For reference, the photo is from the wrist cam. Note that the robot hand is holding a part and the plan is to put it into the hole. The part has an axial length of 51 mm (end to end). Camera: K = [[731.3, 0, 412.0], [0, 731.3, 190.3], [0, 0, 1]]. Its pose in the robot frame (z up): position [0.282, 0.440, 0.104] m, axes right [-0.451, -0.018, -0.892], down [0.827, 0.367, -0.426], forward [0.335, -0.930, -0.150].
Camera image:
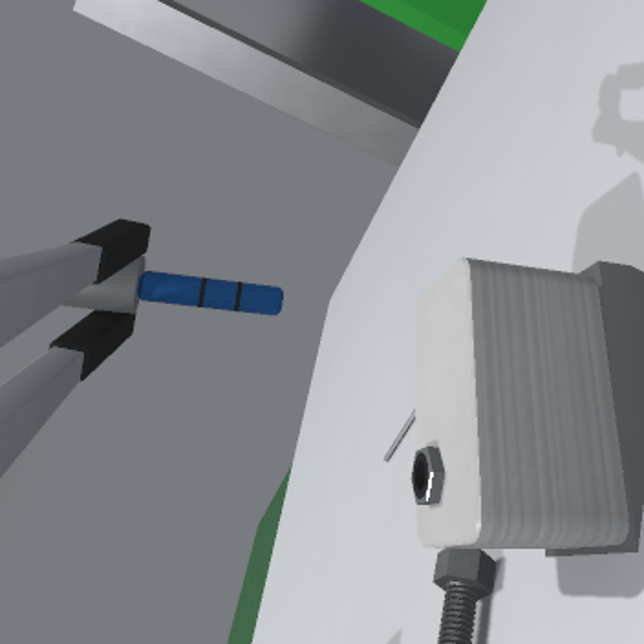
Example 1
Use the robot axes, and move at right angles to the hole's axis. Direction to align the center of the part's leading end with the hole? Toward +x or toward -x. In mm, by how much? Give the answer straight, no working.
+x, 38.1 mm
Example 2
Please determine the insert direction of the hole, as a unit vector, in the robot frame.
[-0.19, -0.25, -0.95]
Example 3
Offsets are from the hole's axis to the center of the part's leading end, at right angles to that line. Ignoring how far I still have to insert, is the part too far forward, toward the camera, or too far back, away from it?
It's too far forward.
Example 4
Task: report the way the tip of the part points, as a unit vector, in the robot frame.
[-0.23, -0.17, -0.96]
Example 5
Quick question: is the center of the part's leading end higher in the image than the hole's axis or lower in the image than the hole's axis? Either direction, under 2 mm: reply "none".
higher
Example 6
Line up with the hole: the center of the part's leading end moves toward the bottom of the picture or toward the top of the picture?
down
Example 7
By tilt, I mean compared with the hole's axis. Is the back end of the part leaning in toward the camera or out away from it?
away
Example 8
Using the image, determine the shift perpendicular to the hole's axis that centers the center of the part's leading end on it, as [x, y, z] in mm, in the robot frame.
[38.1, 8.9, -9.9]
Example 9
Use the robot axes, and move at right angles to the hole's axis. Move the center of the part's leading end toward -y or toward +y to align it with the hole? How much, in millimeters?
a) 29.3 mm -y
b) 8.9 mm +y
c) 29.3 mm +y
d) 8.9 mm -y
b
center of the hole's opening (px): [420, 475]
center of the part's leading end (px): [282, 301]
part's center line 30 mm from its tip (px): [139, 284]
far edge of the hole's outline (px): [415, 473]
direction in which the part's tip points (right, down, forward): [0.96, 0.15, 0.22]
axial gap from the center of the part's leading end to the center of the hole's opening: 41.8 mm
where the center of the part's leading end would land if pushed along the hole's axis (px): [456, 321]
